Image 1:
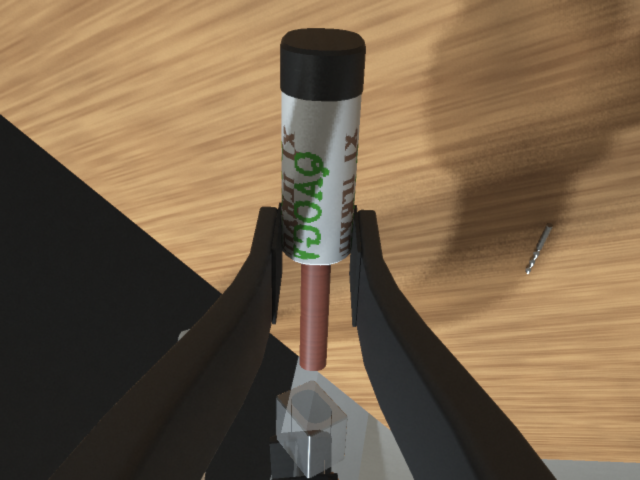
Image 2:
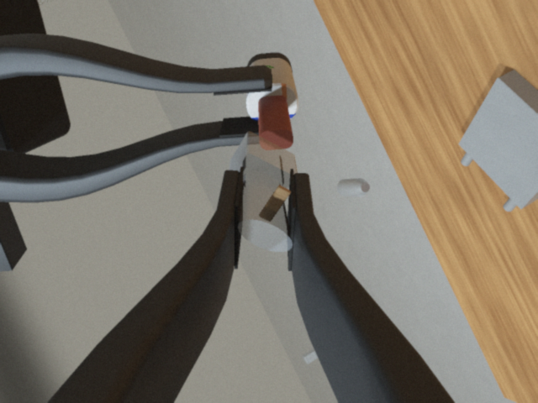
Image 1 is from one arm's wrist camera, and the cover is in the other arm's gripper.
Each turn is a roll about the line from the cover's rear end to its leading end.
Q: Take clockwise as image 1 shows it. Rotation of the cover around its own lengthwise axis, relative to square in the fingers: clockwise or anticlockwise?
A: anticlockwise

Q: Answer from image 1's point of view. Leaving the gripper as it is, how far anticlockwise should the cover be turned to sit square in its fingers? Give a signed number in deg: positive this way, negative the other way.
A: -28

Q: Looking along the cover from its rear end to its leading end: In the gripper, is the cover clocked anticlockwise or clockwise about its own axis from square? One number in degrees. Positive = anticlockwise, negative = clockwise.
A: -28

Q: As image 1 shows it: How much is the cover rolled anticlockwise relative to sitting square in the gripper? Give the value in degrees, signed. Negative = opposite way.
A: 28
